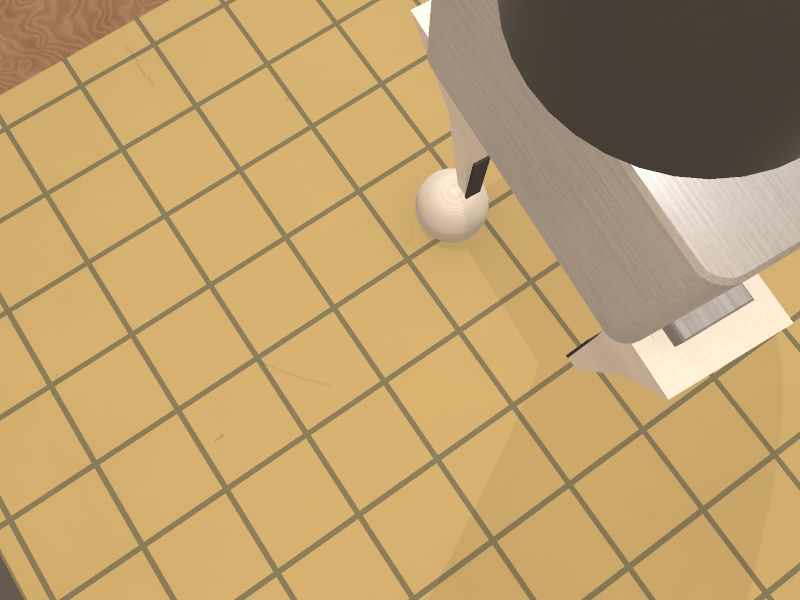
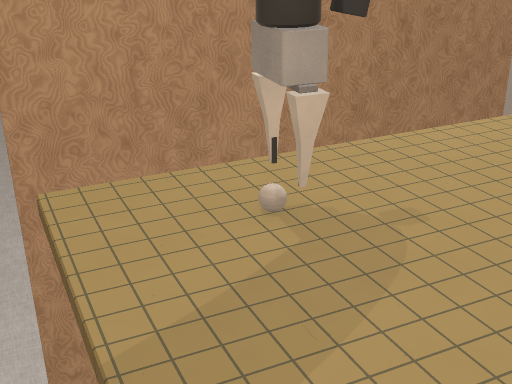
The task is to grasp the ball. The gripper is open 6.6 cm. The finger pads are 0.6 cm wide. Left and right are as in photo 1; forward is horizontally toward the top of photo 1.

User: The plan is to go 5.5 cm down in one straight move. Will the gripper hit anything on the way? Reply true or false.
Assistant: true
